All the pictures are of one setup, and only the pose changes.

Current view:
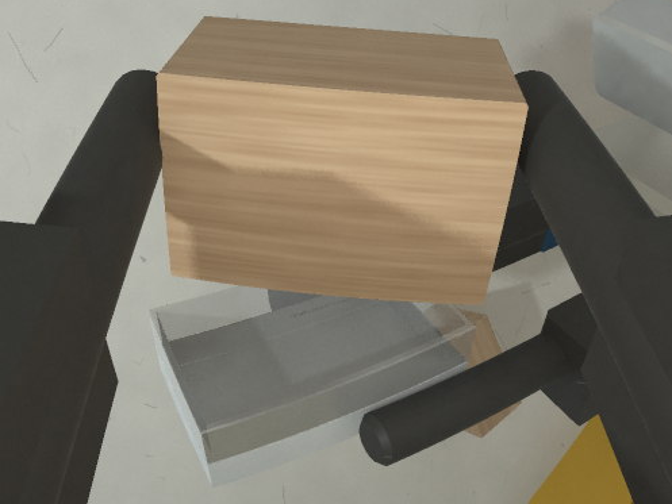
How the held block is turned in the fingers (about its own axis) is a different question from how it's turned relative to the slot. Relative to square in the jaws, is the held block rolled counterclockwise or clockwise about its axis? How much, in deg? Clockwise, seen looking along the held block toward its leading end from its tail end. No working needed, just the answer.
Clockwise, 7°
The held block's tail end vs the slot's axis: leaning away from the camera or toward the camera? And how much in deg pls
Away, 1°
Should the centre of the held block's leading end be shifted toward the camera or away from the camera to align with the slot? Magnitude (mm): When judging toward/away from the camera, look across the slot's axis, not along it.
Away, 7.3 mm
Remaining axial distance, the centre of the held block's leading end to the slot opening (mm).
29.8 mm

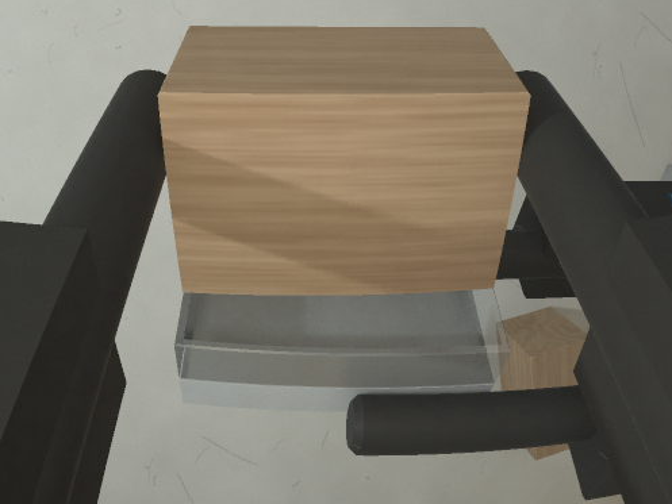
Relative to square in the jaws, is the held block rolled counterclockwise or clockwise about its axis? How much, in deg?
0°
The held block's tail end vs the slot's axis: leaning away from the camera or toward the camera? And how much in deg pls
Away, 6°
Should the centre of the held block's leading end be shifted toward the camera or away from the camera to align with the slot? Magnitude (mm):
Away, 3.5 mm
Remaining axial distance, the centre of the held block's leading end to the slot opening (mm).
14.3 mm

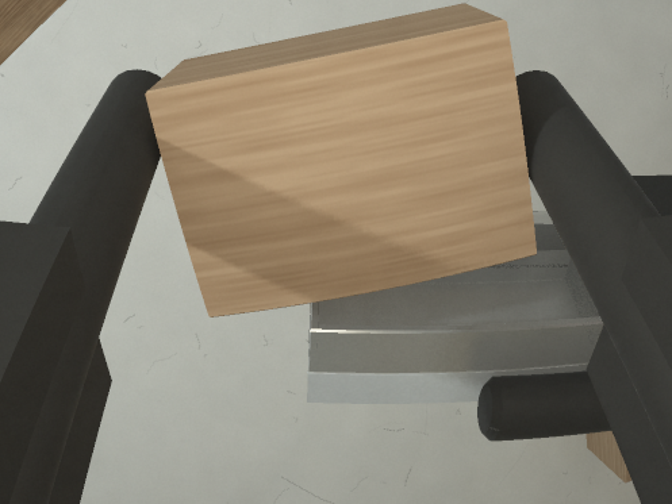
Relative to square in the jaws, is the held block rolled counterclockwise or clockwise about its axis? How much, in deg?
Clockwise, 1°
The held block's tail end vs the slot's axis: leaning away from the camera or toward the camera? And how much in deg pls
Away, 11°
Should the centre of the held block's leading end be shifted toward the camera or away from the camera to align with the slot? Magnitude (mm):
Away, 15.5 mm
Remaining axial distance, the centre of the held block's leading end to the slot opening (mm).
12.3 mm

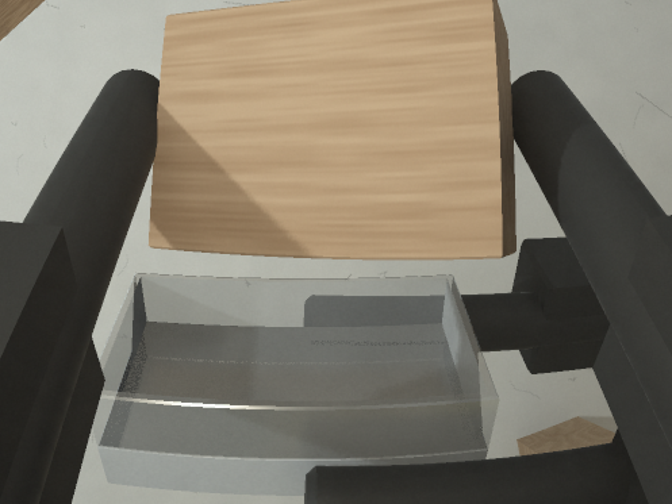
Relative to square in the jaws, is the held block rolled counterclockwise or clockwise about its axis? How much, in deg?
Clockwise, 22°
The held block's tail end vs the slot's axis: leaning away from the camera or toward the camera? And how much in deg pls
Away, 30°
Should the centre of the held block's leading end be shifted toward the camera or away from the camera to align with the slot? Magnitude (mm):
Away, 1.3 mm
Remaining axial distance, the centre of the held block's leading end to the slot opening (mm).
18.0 mm

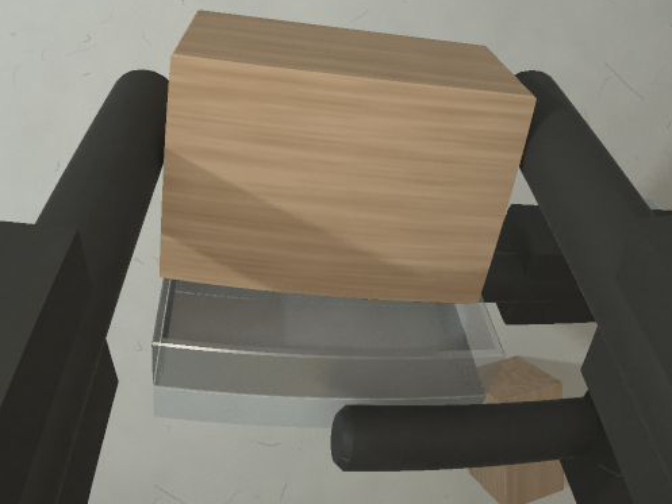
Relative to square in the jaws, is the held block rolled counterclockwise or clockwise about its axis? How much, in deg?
Counterclockwise, 1°
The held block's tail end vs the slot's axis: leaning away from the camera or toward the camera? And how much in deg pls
Away, 5°
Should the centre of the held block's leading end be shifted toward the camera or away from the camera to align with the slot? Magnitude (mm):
Away, 3.2 mm
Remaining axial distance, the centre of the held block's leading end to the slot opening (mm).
11.5 mm

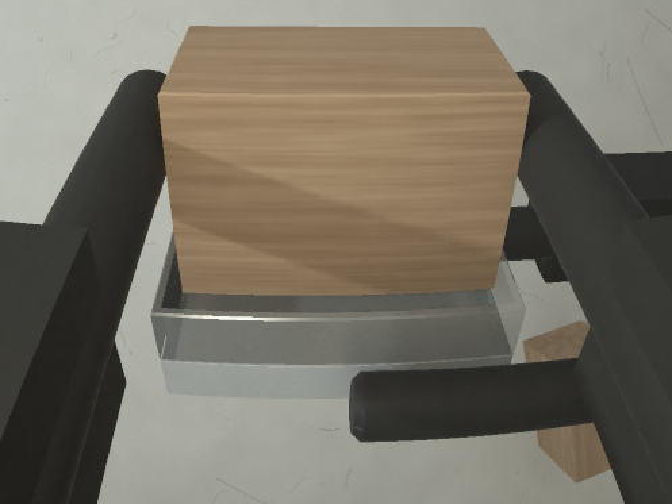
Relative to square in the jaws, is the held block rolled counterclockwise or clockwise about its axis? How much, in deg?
0°
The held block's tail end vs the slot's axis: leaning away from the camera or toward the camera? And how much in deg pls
0°
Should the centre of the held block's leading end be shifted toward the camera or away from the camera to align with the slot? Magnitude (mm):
0.0 mm
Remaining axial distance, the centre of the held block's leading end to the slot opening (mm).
0.5 mm

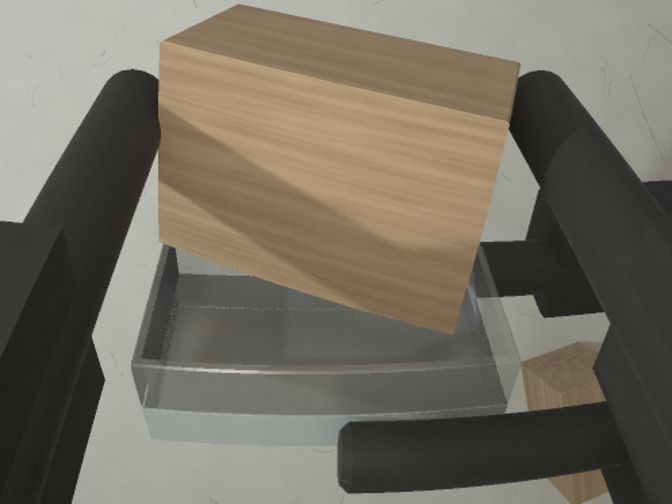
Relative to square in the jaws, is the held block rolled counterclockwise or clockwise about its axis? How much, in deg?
Clockwise, 21°
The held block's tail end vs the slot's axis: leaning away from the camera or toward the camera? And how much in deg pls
Away, 3°
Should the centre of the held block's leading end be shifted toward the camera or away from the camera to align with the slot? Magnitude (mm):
Toward, 7.6 mm
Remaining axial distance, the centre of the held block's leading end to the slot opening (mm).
4.9 mm

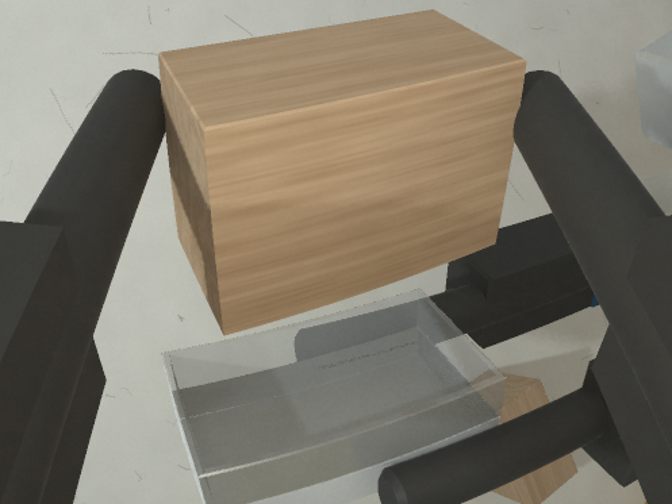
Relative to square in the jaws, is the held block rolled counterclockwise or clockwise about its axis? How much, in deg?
Counterclockwise, 24°
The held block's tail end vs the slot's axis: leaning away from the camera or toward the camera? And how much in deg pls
Toward, 7°
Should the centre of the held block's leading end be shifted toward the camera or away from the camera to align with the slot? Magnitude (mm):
Toward, 2.7 mm
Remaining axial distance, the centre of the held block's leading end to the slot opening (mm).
31.8 mm
